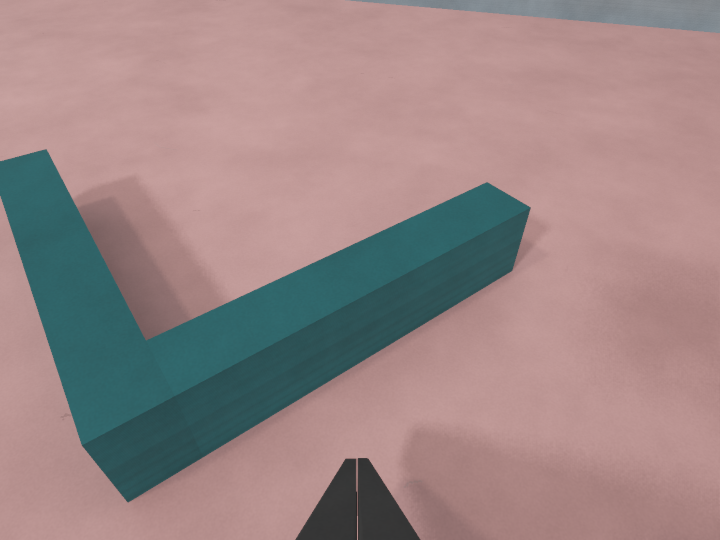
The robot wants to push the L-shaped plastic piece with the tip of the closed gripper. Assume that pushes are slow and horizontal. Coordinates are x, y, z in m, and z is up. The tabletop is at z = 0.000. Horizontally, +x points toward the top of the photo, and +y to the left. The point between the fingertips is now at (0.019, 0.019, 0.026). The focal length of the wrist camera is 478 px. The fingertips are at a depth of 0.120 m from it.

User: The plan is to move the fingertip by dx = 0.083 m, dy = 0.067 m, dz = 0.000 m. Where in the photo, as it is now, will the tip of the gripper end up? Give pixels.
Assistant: (181, 254)

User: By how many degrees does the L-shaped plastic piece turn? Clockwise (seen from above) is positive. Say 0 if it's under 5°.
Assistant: 0
